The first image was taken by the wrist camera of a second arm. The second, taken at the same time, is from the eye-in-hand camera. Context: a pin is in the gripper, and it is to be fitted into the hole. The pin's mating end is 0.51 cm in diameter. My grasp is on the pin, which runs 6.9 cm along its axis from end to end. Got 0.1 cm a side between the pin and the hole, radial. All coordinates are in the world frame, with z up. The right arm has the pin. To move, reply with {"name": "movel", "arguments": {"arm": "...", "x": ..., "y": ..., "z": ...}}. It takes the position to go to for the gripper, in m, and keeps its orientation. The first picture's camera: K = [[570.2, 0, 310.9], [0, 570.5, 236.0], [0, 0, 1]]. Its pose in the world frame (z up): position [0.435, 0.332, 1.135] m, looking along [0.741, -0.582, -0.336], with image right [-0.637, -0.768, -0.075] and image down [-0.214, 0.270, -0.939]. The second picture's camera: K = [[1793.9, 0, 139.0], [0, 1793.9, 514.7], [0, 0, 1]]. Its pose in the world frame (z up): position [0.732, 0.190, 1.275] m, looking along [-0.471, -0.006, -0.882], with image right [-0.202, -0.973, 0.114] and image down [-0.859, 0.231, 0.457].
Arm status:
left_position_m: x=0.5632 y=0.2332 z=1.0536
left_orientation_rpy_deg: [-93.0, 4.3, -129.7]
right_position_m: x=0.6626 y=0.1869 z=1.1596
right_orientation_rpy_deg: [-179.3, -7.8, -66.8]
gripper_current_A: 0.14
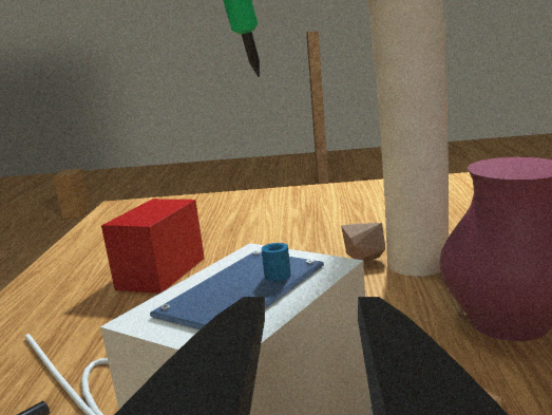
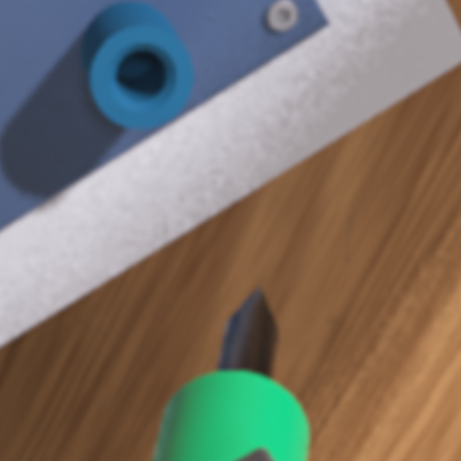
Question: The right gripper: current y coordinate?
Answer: 0.1869
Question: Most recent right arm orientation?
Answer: [-179.3, -7.8, -66.8]
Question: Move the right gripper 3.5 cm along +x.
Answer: {"name": "movel", "arguments": {"arm": "right", "x": 0.6976, "y": 0.1869, "z": 1.1596}}
